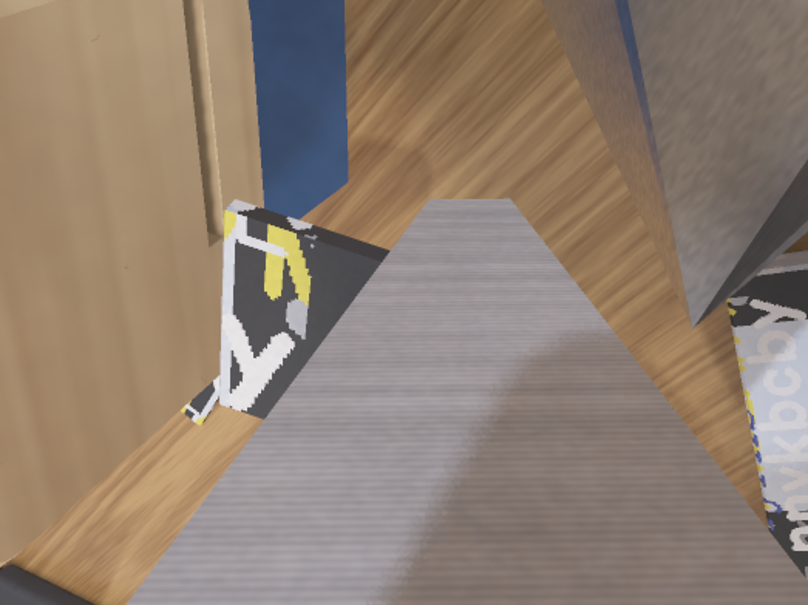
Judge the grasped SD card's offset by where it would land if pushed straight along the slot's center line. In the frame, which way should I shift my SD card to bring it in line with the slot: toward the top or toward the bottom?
top
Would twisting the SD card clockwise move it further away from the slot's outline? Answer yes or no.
No
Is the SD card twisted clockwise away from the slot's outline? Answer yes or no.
No
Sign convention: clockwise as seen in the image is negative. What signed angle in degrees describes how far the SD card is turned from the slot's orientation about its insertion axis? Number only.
6
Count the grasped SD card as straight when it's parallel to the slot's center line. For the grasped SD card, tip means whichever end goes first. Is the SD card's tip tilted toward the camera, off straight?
Yes.
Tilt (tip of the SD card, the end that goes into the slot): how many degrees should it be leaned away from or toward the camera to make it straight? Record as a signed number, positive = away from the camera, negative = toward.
10°
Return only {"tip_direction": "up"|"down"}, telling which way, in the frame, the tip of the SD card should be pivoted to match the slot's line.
{"tip_direction": "down"}
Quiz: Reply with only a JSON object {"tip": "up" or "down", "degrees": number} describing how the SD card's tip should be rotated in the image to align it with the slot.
{"tip": "down", "degrees": 7}
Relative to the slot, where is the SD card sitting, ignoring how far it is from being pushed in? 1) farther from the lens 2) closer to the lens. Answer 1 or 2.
2
